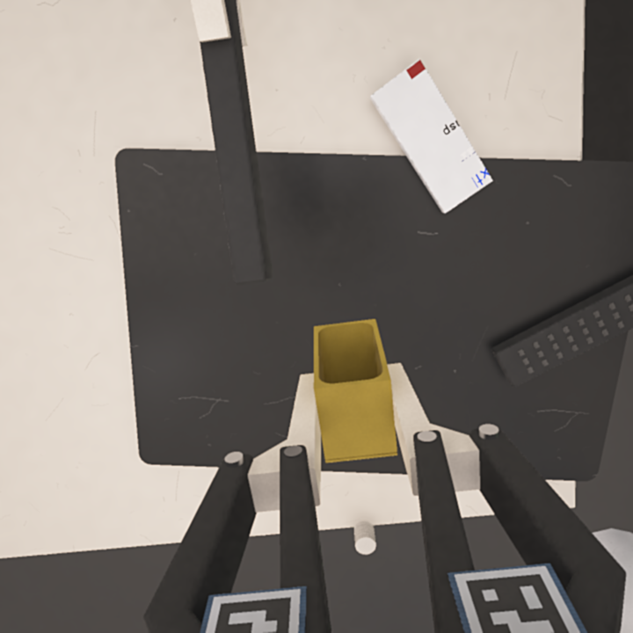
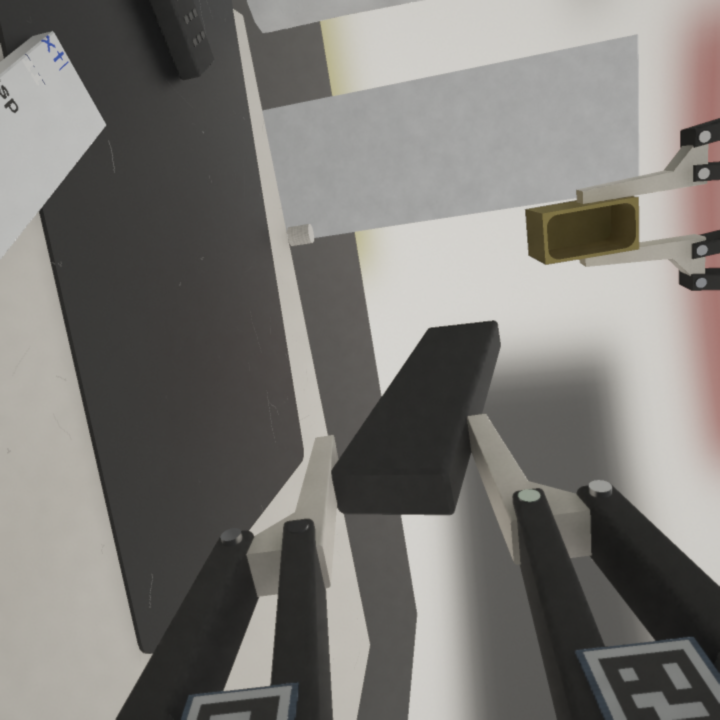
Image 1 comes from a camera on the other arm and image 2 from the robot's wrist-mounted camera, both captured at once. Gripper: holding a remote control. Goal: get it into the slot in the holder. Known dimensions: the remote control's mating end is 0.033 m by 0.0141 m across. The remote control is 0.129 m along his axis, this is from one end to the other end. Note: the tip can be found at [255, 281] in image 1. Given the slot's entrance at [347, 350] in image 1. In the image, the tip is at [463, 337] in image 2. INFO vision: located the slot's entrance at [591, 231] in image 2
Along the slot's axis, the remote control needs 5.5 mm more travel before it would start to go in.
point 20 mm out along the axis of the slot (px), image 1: [341, 295]
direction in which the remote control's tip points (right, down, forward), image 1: [0.12, 0.99, 0.12]
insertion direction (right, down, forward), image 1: [0.13, 0.90, 0.42]
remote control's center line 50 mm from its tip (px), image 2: [444, 378]
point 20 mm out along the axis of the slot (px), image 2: [610, 237]
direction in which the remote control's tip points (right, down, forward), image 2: [0.31, -0.35, 0.88]
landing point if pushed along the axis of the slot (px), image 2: [461, 334]
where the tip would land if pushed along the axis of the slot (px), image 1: [257, 293]

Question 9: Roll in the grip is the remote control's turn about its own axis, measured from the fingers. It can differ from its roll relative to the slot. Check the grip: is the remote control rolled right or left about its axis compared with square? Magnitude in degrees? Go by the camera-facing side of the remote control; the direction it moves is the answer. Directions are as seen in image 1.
right, 3°

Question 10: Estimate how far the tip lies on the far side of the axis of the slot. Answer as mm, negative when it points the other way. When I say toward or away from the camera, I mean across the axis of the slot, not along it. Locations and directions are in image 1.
65.8

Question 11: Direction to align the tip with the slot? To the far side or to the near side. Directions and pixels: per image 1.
near side

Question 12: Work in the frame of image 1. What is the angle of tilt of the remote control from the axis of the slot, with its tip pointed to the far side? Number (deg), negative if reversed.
-18

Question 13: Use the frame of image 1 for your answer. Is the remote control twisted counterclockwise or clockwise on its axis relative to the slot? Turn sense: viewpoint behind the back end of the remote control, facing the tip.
counterclockwise
